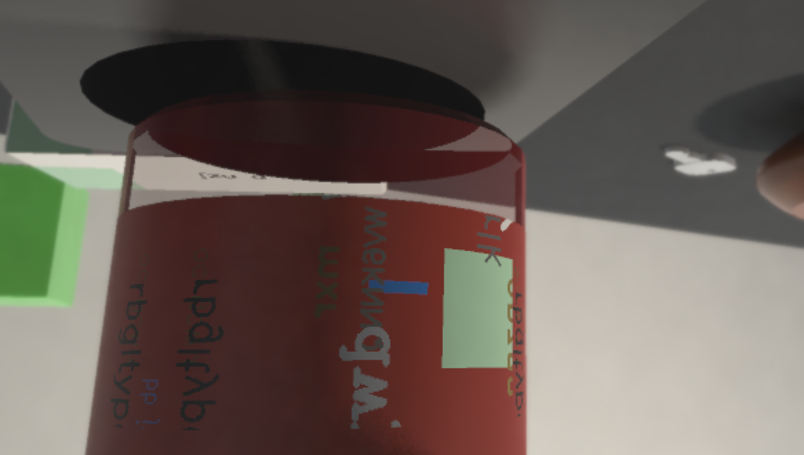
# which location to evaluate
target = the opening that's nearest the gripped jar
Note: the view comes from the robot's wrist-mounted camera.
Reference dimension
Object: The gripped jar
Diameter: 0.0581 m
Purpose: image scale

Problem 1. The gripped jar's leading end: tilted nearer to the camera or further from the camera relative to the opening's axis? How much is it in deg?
0°
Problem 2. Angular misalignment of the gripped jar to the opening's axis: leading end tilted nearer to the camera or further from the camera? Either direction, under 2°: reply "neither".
neither
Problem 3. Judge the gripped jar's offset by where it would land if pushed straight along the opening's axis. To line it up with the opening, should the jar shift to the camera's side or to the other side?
the other side
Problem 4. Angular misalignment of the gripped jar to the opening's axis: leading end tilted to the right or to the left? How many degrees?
0°
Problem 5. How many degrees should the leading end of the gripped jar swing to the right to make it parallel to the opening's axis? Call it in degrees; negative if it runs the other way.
0
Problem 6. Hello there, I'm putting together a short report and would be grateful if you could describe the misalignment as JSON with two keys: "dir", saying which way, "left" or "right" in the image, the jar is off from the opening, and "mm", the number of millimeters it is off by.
{"dir": "right", "mm": 6.8}
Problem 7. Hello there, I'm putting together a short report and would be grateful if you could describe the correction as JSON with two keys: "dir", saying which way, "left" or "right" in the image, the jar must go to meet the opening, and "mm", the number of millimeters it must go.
{"dir": "left", "mm": 6.8}
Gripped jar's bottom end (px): (337, 146)
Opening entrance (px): (294, 111)
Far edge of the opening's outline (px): (295, 156)
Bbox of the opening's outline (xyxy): [80, 39, 484, 157]
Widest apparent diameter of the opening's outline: 405 px
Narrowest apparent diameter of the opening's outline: 113 px
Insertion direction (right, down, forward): [0.00, -0.96, 0.28]
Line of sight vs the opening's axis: 74°
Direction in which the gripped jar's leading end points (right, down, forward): [0.00, -0.96, 0.28]
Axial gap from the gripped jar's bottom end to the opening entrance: 5.7 mm
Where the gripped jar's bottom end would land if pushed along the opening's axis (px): (339, 111)
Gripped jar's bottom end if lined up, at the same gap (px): (292, 146)
